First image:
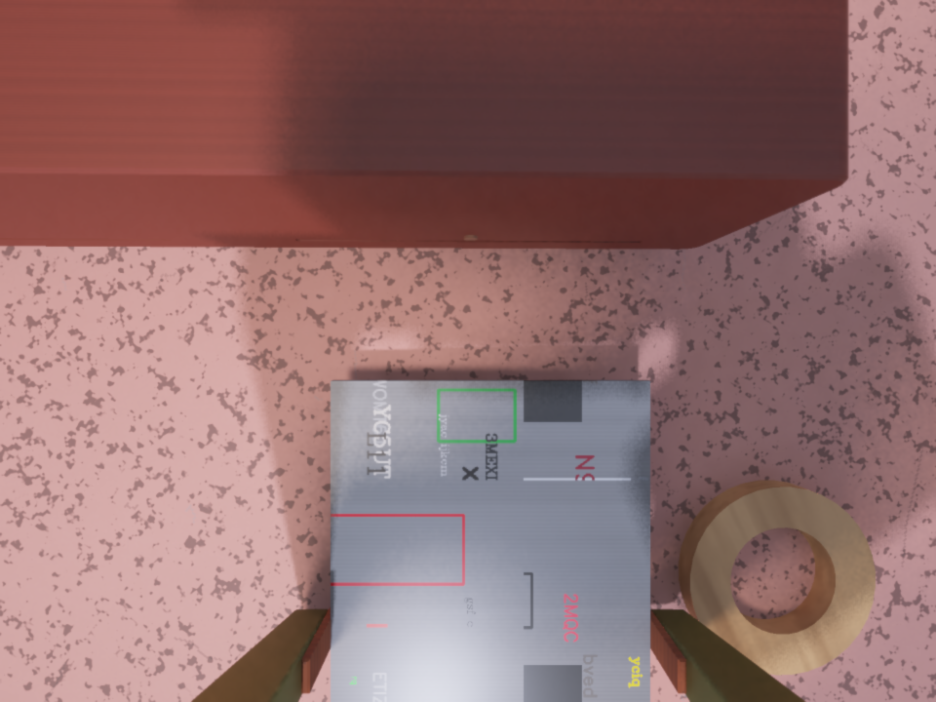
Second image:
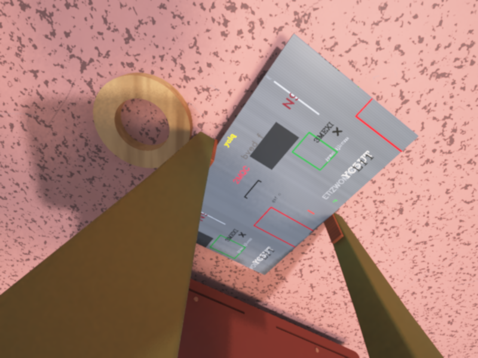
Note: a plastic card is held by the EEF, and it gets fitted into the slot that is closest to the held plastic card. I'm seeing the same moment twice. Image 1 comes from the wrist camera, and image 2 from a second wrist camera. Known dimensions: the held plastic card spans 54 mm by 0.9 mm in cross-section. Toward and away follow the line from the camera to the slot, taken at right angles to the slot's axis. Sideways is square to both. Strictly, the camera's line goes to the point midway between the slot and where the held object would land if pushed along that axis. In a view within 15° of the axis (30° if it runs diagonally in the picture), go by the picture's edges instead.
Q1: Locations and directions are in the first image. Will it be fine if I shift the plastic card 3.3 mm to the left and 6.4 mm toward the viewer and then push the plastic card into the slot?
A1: Yes. It's already straight, so go ahead.
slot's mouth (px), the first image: [469, 241]
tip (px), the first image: [490, 380]
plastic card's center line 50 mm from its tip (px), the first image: [490, 674]
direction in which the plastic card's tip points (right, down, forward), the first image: [0.00, -1.00, 0.00]
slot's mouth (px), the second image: [197, 292]
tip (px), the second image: [216, 252]
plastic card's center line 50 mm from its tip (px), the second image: [286, 173]
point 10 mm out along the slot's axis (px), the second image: [207, 281]
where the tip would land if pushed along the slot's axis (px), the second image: [192, 278]
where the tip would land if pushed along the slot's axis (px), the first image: [490, 249]
